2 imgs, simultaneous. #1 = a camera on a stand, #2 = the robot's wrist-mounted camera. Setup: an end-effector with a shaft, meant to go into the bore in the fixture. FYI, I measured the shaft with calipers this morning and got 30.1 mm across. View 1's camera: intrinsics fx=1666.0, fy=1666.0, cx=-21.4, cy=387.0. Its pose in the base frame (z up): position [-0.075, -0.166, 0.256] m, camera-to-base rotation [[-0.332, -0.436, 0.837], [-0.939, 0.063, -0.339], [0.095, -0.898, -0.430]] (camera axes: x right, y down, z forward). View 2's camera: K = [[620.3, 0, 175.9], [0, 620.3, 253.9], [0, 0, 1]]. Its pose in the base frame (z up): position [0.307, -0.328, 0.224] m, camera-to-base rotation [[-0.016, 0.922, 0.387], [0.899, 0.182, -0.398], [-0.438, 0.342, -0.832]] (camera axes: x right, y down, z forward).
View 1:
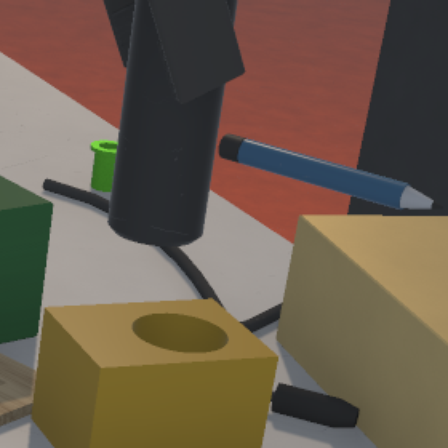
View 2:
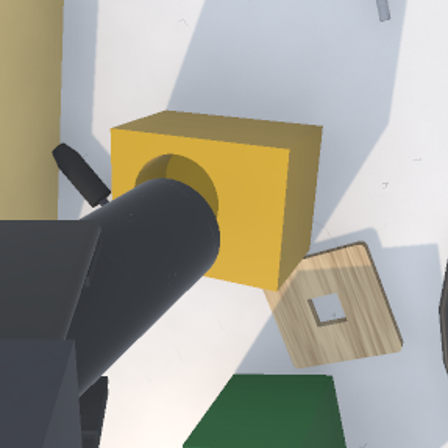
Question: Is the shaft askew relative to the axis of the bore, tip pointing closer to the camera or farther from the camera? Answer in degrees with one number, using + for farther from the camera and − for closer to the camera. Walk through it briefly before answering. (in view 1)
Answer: If it were straight, the shaft would be seen about 71° from end-on
It's seen about 73° from end-on
Its tail end leans 73 - 71 = 2° farther from the camera, so its tip points closer to the camera
So: -2
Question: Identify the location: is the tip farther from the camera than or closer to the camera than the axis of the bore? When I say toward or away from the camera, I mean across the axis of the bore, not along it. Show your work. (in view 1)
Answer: View 1: tip at (154, 233), bore at (180, 332)
View 2: tip at (172, 228), bore at (174, 200)
Let g be the gap along the axis, d the offset away from view 1's camera, and s the offset to the right in view 1
s ≈ -13.0 mm
In view 1 it looks 29.6 mm out along the axis: 0.92 g + 0.39 d = 29.6
In view 2 it looks 4.6 mm out along the axis: 0.51 g + 0.78 d + 0.36 s = 4.6
Solving: g = 37.5 mm, d = -12.6 mm
So: Closer
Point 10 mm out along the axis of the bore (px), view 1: (184, 304)
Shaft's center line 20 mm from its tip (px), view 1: (162, 171)
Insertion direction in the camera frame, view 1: [-0.10, 0.90, 0.43]
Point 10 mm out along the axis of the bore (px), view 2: (161, 208)
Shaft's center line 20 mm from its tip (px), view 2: (136, 256)
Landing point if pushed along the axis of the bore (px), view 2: (223, 193)
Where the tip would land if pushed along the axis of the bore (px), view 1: (138, 341)
